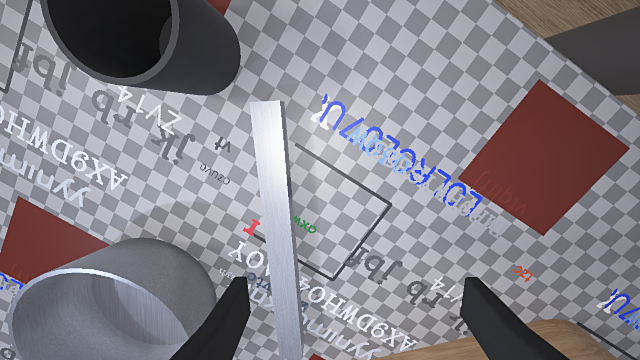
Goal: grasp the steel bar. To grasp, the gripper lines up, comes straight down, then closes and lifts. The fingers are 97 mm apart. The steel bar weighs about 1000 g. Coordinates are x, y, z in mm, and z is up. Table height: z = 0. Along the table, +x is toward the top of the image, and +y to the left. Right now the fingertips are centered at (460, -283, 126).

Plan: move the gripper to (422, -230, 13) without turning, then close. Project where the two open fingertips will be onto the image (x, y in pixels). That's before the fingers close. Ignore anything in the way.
(233, 243) and (336, 243)

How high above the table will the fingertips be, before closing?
13 mm

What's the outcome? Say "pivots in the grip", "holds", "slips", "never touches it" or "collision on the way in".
holds

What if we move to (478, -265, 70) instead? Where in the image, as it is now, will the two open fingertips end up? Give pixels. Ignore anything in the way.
(247, 212) and (395, 211)

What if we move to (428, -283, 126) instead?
(253, 350) and (452, 353)

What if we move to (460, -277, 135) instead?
(230, 309) and (459, 311)

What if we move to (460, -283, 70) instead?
(274, 237) and (419, 237)

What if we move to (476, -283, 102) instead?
(260, 239) and (443, 238)

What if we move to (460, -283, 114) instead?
(256, 279) and (449, 279)

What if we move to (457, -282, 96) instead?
(265, 264) and (434, 264)
